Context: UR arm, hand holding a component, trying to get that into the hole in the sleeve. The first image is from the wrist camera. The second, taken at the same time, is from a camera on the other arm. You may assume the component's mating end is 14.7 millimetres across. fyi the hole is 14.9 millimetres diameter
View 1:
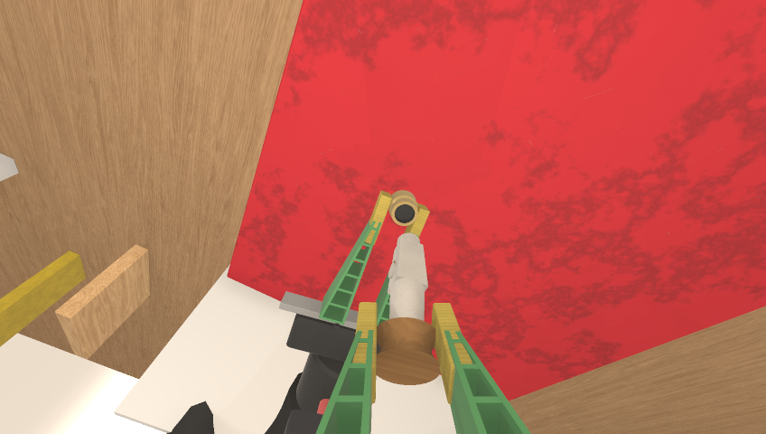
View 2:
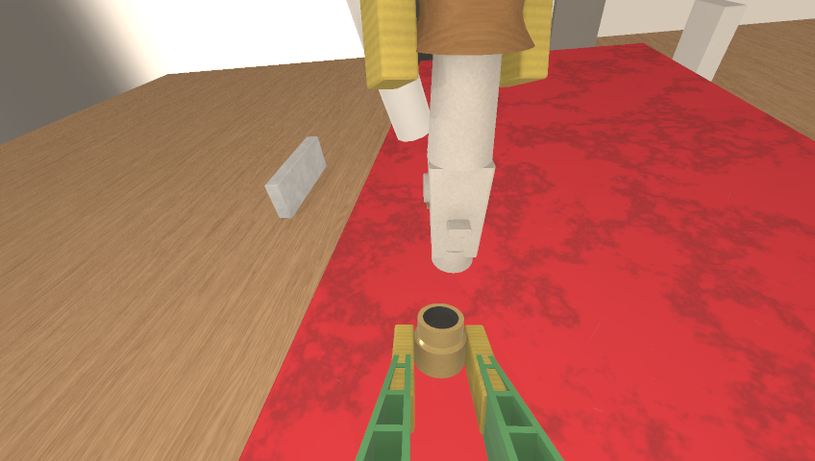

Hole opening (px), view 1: (404, 213)
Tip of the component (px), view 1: (408, 241)
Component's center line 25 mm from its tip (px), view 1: (407, 269)
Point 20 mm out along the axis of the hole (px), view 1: (407, 225)
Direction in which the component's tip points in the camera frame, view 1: [0.09, -0.59, 0.81]
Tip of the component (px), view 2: (451, 259)
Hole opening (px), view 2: (440, 317)
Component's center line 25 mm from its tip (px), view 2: (456, 200)
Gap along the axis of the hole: 30.4 mm
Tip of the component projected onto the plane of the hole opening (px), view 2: (448, 327)
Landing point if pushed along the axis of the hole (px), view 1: (404, 222)
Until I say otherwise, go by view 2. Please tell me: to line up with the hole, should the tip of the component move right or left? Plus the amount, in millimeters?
3.2 mm left
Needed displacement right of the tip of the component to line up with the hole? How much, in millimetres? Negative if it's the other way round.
-3.2
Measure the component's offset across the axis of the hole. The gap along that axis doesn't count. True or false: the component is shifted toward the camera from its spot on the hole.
True
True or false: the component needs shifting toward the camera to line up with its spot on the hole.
False
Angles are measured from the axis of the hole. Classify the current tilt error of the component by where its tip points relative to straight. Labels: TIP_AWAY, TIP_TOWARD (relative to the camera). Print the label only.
TIP_AWAY
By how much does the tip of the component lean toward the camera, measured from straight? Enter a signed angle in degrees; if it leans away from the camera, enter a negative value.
-15°
